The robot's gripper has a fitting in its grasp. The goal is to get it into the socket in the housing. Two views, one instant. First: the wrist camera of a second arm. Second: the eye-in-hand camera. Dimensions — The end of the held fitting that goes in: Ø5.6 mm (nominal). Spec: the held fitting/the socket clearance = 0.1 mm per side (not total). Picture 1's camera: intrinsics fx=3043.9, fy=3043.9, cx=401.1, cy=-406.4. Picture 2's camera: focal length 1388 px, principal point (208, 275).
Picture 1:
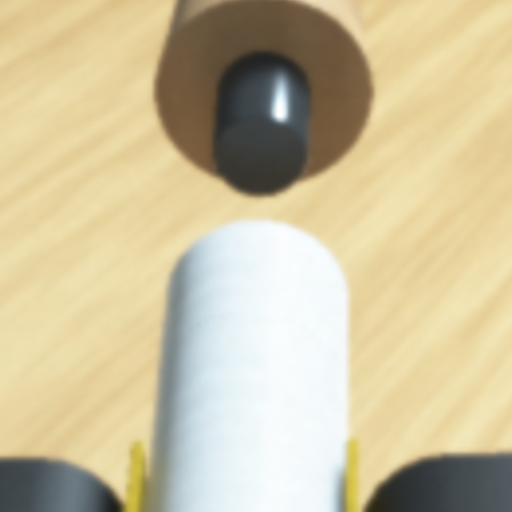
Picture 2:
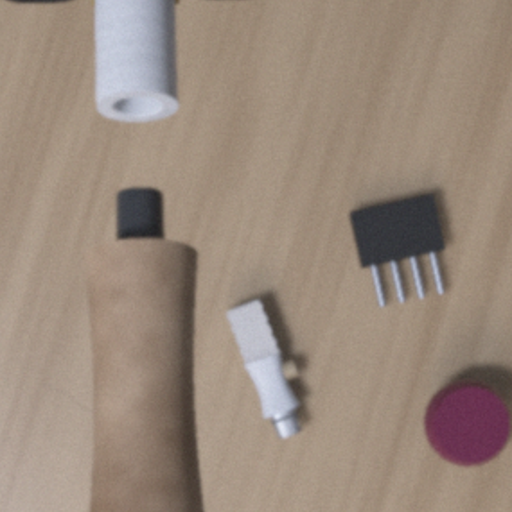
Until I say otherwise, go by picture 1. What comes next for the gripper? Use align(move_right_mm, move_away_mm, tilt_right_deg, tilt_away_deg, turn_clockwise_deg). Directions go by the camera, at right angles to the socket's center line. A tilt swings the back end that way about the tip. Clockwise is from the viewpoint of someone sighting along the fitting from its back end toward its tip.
align(0.1, 1.8, 0, 0, 0)
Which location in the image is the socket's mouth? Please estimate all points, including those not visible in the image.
(255, 300)
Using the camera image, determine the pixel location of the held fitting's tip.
(260, 157)
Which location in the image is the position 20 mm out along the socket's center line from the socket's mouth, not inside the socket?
(265, 109)
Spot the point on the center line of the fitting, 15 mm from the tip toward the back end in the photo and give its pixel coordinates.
(267, 29)
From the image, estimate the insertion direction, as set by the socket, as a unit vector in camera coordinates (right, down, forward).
[0.02, 0.35, -0.94]
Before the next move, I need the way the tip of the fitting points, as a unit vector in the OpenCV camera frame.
[0.02, 0.35, -0.94]
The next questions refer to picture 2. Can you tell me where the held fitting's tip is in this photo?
(139, 194)
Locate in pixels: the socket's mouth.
(137, 106)
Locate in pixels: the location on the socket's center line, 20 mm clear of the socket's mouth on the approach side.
(141, 268)
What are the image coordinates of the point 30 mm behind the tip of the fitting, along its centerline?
(145, 453)
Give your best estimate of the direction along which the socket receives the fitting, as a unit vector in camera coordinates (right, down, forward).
[-0.03, -0.96, 0.26]
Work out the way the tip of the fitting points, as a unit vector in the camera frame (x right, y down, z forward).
[-0.03, -0.96, 0.26]
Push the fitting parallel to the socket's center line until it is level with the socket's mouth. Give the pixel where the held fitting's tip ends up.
(137, 101)
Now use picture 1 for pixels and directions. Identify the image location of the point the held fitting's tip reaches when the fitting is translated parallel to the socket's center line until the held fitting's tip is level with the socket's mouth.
(254, 271)
